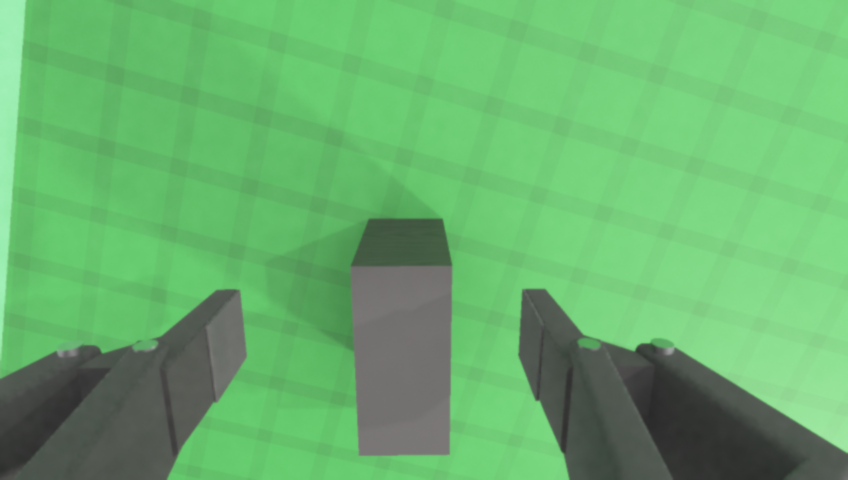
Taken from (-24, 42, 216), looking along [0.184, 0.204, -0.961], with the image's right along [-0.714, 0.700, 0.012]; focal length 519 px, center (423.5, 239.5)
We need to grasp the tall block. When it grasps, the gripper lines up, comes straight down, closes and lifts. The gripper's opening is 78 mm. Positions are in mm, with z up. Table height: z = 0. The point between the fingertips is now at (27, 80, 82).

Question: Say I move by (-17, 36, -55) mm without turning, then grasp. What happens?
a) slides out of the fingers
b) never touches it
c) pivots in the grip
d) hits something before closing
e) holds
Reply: d

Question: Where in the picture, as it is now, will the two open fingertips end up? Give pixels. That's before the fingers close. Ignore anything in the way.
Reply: (386, 295) and (584, 294)

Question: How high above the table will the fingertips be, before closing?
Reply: 26 mm
